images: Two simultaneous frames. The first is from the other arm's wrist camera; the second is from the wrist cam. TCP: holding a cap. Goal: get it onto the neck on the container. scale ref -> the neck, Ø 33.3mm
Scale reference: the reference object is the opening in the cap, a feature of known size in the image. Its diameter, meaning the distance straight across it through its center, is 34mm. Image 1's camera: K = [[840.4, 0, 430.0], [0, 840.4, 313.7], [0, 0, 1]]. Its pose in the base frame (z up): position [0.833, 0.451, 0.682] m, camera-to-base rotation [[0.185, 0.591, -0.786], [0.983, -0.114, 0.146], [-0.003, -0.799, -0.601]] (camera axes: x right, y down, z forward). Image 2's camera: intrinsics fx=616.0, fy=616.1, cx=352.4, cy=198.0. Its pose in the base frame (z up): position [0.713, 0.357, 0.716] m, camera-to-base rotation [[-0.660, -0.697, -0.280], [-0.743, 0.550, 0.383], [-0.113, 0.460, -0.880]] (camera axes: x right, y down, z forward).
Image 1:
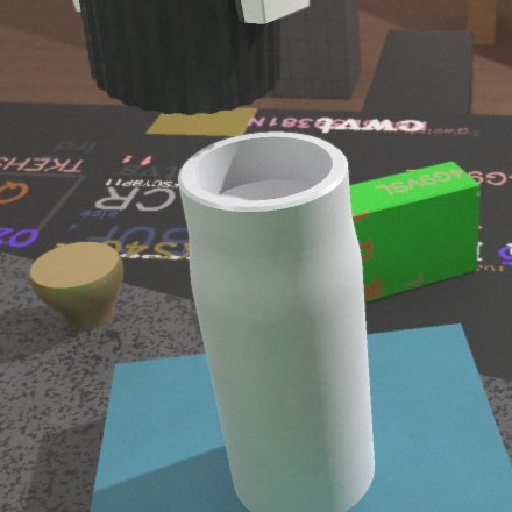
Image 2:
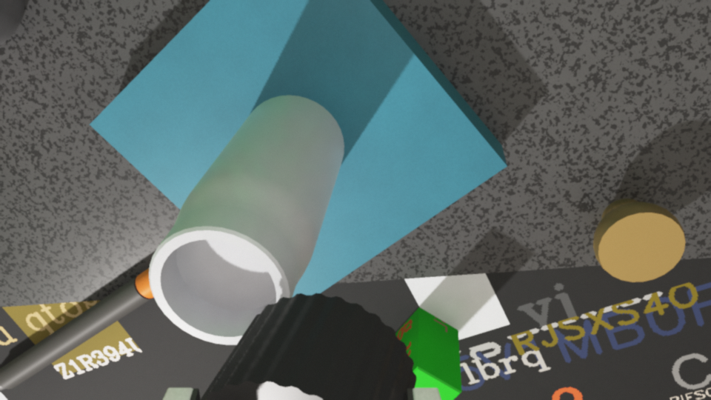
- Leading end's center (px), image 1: [188, 68]
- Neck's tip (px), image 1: [263, 166]
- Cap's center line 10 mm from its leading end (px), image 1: [184, 23]
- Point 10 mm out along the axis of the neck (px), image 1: [257, 119]
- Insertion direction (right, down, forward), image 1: [0.00, 0.80, 0.60]
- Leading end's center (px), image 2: [328, 367]
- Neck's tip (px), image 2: [218, 290]
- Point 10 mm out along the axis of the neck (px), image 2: [203, 317]
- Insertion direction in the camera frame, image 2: [0.11, -0.46, 0.88]
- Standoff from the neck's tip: 11.4 mm
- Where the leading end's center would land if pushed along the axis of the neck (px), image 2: [335, 333]
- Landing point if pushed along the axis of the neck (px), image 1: [197, 119]
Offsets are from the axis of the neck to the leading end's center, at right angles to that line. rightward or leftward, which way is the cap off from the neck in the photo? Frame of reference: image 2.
rightward
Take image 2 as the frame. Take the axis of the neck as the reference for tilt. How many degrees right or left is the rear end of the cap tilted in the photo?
8° left.
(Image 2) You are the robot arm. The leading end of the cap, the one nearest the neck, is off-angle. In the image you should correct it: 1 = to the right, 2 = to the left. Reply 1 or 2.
2
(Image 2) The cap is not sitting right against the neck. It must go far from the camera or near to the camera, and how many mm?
Near to the camera, by 0.7 mm.
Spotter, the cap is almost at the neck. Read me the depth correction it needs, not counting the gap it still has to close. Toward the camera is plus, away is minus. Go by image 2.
+0.7 mm
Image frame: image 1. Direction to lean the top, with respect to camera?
Away from the camera.
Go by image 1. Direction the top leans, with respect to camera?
Toward the camera.
